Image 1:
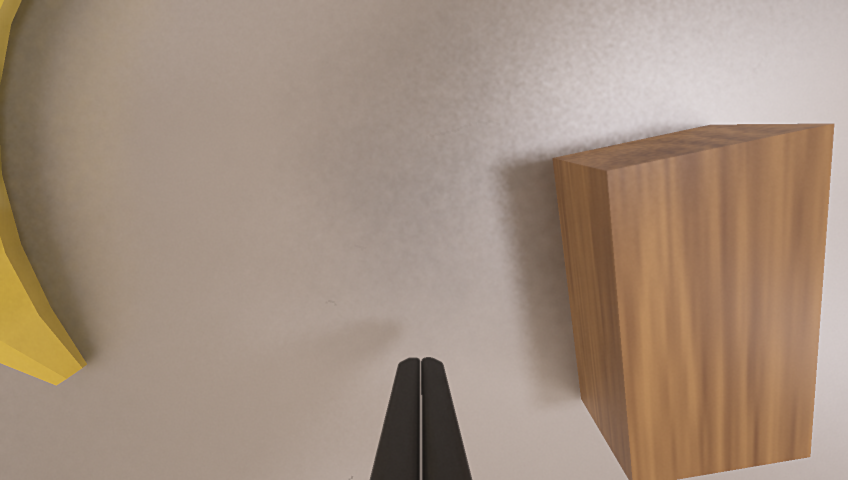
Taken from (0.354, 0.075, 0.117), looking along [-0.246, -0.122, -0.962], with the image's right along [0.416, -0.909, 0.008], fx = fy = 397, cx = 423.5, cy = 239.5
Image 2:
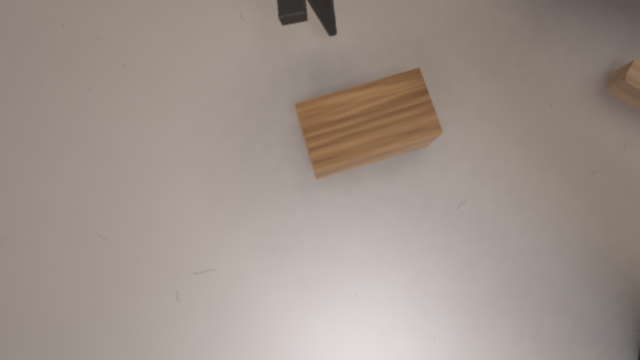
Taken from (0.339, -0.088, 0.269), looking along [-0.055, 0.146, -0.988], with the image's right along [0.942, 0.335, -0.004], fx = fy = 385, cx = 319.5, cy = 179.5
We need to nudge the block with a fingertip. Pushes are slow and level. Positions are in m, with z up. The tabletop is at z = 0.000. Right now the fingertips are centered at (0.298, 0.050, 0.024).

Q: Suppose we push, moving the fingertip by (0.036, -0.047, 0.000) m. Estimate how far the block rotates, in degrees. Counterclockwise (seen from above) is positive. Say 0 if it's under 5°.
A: 0

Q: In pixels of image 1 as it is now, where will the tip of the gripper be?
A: (643, 319)

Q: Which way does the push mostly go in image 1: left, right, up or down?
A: right

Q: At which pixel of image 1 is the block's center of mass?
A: (673, 298)

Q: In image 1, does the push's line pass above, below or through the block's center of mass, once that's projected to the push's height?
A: Through it

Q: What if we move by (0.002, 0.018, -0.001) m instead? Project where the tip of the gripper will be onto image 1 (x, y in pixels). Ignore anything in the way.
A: (362, 331)

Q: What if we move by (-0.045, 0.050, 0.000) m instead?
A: (192, 428)
